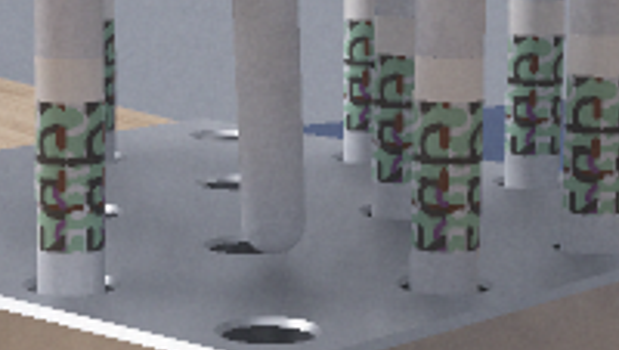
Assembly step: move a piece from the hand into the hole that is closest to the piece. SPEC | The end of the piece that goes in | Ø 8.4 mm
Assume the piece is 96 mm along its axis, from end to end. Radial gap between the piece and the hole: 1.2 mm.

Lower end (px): (274, 252)
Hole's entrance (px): (248, 244)
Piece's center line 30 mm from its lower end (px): (266, 26)
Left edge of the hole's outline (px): (208, 244)
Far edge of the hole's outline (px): (249, 236)
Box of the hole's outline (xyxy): [209, 236, 288, 253]
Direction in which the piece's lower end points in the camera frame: [0.05, 0.97, 0.25]
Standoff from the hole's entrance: 1.1 mm

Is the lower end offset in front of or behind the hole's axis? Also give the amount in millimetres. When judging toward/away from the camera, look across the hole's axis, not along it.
In front, 9.8 mm

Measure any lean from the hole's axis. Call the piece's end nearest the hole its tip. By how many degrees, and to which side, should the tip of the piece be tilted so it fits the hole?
3° to the left

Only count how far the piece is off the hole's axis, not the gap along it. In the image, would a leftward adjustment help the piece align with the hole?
Yes

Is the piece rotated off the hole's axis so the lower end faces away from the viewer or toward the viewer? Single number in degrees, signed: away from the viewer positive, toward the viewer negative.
+4
